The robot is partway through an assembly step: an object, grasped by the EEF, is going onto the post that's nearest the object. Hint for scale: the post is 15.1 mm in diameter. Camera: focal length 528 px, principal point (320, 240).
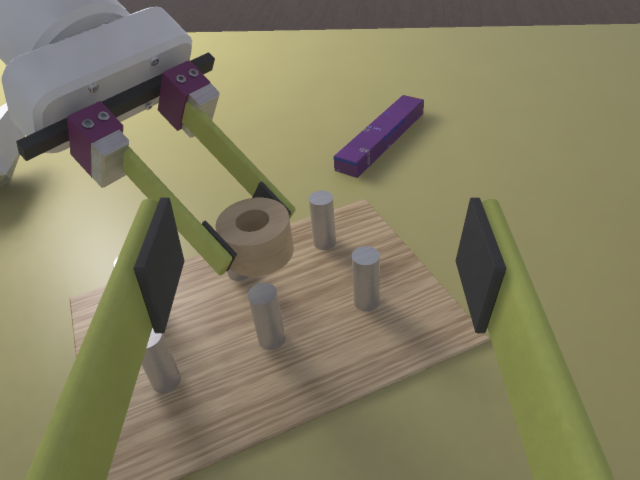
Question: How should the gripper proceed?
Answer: Move the object 3 mm to the left and 8 mm toward the viewer. Then slide it straight on.

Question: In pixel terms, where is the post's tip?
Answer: (262, 293)

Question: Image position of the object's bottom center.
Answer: (259, 251)

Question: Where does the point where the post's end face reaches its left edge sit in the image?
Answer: (247, 296)

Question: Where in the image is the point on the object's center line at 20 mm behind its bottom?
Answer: (252, 221)

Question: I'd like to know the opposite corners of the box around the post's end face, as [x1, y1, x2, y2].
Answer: [247, 282, 277, 304]

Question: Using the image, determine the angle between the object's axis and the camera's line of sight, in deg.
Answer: 47°

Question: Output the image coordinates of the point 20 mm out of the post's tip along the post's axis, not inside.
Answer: (256, 265)

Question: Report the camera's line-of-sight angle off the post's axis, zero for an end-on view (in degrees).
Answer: 44°

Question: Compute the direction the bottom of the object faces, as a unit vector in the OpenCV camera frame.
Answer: [0.08, 0.73, 0.67]

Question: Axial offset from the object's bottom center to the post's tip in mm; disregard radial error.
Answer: 21 mm

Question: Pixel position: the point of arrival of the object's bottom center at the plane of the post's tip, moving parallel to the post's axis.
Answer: (265, 281)
